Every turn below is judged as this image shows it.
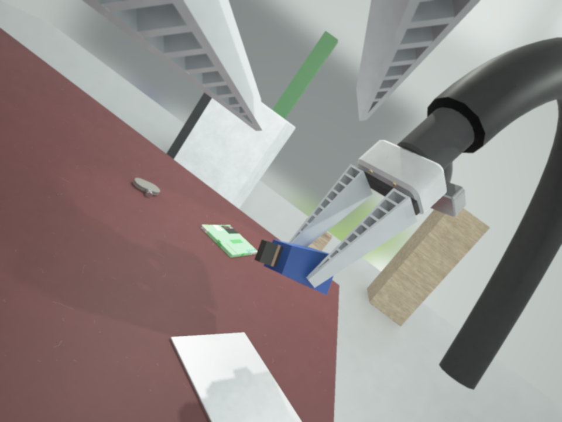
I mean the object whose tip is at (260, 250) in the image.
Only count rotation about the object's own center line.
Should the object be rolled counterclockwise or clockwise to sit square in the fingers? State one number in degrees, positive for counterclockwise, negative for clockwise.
-19
